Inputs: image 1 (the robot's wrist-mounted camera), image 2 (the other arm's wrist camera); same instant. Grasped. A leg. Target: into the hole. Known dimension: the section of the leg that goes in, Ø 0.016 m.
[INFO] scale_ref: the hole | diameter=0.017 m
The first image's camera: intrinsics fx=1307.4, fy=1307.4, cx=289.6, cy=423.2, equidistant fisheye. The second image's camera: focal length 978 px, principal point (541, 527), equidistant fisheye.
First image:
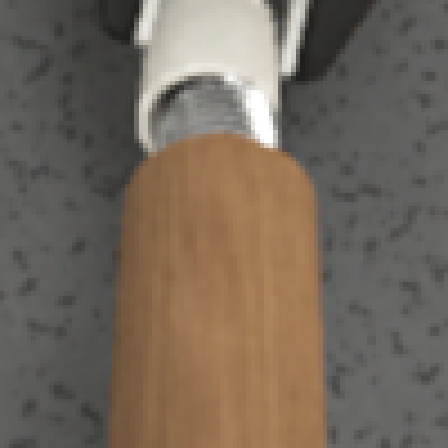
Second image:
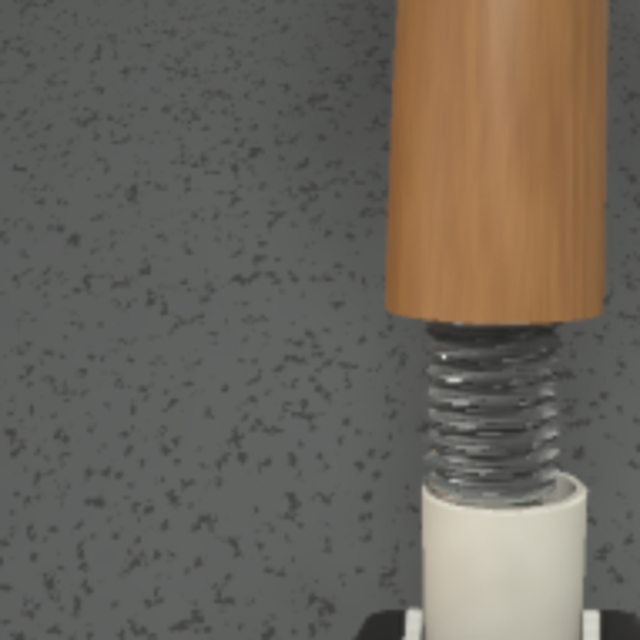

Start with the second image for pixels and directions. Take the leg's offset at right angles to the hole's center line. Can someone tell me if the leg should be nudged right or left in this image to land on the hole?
It should be nudged right.

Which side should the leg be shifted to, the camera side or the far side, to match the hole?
The far side, 1.2 mm.
